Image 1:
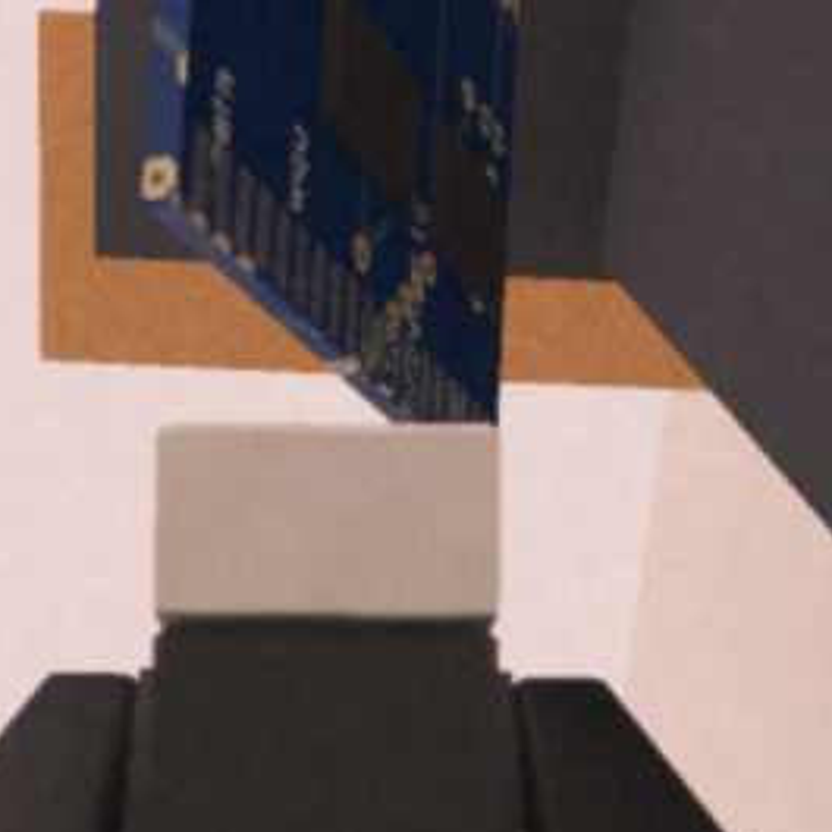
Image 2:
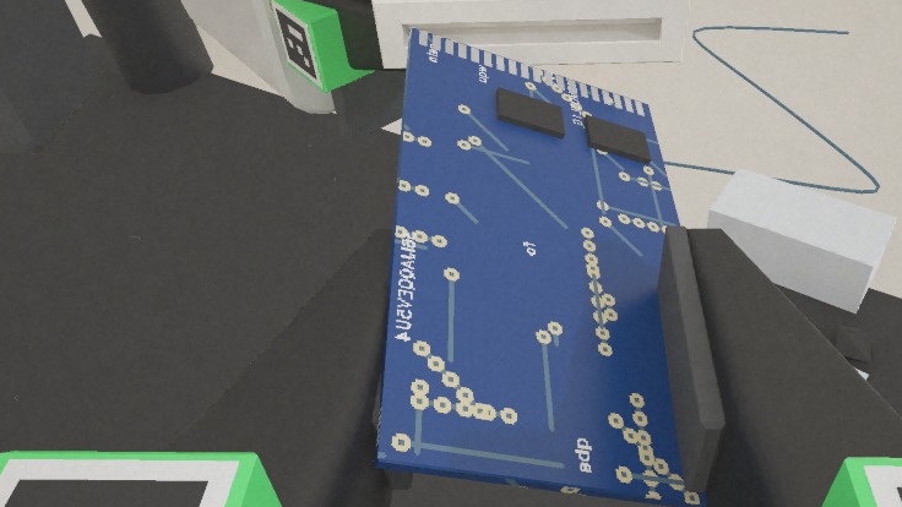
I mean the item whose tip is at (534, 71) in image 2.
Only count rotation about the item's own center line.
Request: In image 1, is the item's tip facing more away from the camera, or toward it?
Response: Toward
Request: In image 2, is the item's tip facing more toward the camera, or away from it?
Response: Away
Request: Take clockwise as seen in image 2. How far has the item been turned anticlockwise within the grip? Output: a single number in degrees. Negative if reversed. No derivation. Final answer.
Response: -23.9
